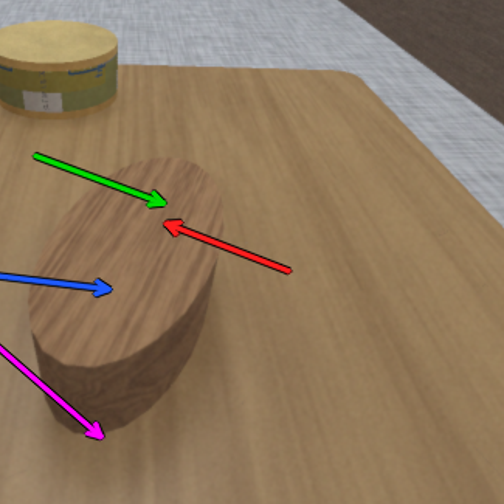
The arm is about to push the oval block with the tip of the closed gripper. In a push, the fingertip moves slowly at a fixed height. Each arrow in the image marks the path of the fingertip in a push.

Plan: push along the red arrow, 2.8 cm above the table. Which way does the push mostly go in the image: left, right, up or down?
left

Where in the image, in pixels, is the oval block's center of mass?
(135, 274)

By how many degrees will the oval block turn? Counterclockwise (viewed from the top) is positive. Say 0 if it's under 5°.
34
